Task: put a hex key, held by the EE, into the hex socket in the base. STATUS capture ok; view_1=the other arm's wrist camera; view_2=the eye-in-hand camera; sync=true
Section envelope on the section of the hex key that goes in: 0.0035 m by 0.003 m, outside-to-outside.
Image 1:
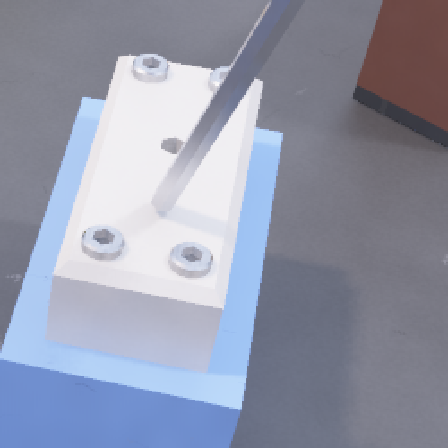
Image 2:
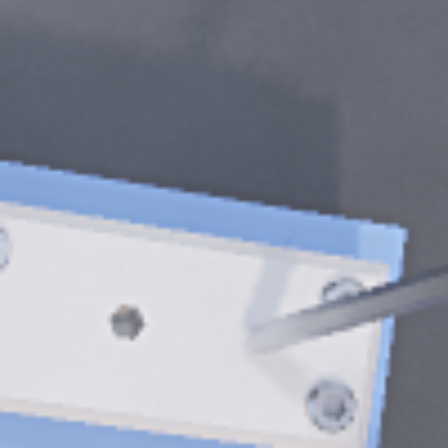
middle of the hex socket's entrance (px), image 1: [174, 145]
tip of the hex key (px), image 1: [161, 202]
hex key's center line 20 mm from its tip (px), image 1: [213, 118]
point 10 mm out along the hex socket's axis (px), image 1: [185, 87]
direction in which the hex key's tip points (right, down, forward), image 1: [-0.18, 0.37, 0.91]
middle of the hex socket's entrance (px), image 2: [127, 322]
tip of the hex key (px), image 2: [257, 339]
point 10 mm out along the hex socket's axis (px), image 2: [144, 323]
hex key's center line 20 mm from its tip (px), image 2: [355, 310]
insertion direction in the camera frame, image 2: [-0.45, 0.05, 0.89]
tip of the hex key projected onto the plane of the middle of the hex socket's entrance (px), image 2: [255, 339]
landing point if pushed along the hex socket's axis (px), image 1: [160, 210]
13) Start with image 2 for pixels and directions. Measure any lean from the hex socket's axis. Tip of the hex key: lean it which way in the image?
Right
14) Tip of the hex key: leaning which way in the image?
Left
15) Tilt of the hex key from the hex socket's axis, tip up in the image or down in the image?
down
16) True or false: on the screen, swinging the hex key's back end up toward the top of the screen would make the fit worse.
True
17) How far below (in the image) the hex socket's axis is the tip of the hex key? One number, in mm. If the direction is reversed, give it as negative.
1.9
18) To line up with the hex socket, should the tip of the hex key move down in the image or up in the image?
up
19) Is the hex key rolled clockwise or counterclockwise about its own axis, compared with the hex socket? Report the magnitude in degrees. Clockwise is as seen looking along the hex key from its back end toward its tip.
Can't tell exactly from this view: probably between 15° clockwise and 14° counterclockwise. A closer look or another angle would help.
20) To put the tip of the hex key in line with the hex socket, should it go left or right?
left
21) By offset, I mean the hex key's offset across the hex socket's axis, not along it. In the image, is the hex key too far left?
No
